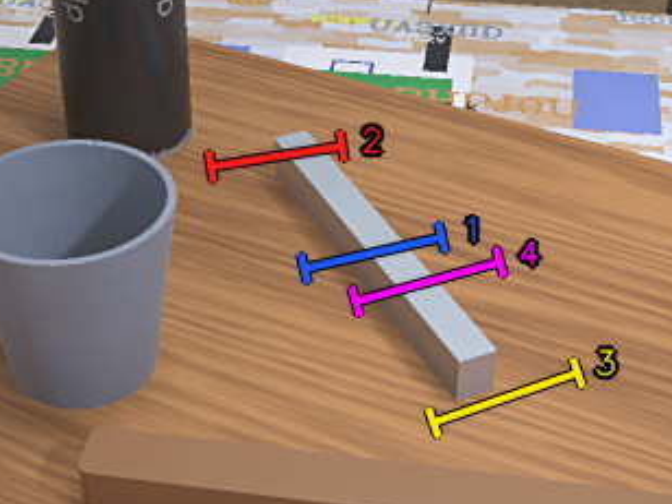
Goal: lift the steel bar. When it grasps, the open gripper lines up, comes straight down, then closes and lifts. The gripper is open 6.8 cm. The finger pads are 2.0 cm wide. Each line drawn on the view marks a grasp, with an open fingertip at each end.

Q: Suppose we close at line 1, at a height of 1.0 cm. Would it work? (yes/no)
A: yes
